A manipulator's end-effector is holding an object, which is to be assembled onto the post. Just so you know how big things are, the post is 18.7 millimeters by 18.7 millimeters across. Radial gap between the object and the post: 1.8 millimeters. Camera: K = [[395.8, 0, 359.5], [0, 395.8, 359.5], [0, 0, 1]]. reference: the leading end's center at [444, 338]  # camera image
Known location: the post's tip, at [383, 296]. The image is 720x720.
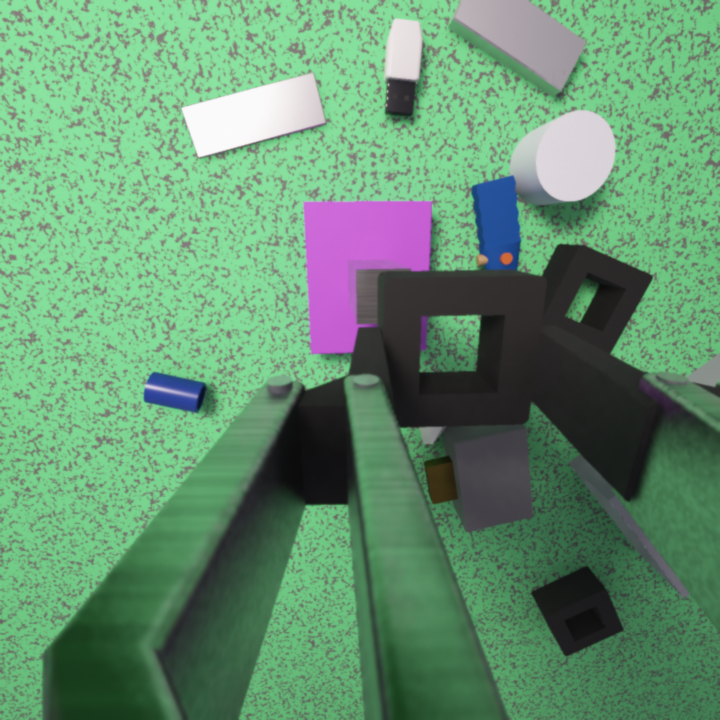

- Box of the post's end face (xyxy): [355, 268, 411, 324]
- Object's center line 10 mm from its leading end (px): [452, 347]
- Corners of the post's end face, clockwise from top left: [355, 269], [411, 268], [409, 322], [356, 324]
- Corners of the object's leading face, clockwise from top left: [377, 271], [517, 269], [503, 398], [377, 401]
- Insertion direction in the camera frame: [-0.09, -0.30, 0.95]
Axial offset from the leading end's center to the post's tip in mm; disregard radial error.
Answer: Unclear from nearly end-on: about 6 to 21 mm. A look from the side would settle it.
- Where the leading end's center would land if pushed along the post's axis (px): [432, 328]
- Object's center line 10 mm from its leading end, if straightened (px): [453, 347]
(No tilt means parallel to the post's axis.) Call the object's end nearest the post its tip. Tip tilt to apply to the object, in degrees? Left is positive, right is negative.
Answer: +2.7°
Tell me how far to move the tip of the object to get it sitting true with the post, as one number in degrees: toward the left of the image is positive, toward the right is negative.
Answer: 2.7°
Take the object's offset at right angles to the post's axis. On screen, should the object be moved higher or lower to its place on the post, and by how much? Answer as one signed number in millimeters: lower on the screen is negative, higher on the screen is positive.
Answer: +11.4 mm
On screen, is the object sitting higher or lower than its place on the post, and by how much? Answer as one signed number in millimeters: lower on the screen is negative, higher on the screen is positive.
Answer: -11.4 mm
